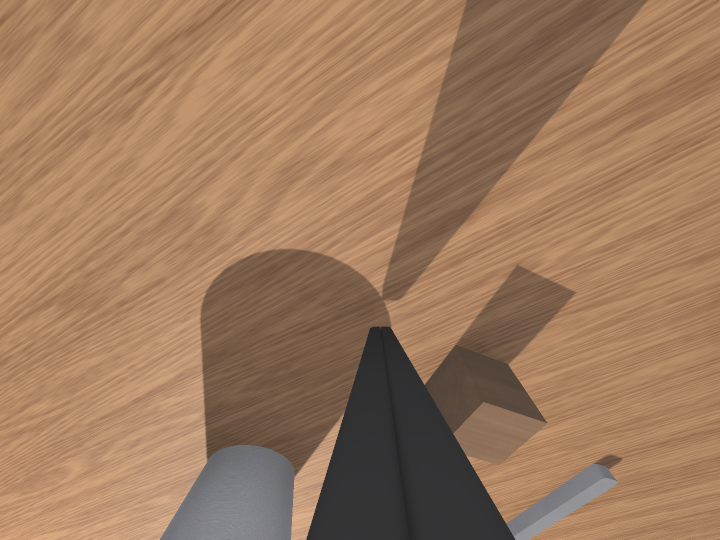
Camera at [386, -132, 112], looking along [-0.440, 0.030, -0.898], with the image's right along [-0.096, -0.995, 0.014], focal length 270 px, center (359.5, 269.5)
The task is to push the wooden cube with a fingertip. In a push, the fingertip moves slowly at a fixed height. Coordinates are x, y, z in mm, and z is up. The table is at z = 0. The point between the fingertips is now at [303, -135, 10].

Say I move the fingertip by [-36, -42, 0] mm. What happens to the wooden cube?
It slides, and turns clockwise by about 20° (seen from above).

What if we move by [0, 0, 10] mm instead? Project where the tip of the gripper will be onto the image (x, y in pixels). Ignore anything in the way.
[382, 346]
